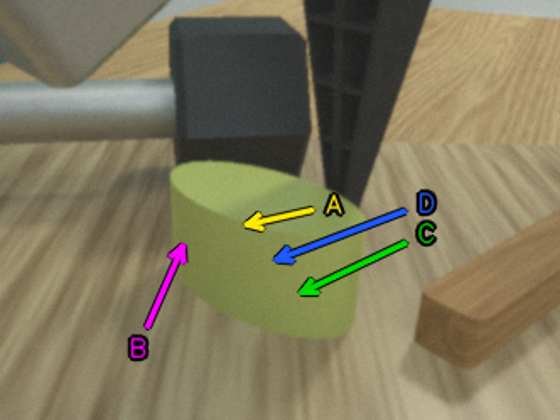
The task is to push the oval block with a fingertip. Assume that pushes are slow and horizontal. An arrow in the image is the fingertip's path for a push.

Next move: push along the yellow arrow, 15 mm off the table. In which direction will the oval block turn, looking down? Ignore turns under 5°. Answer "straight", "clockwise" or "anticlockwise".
anticlockwise
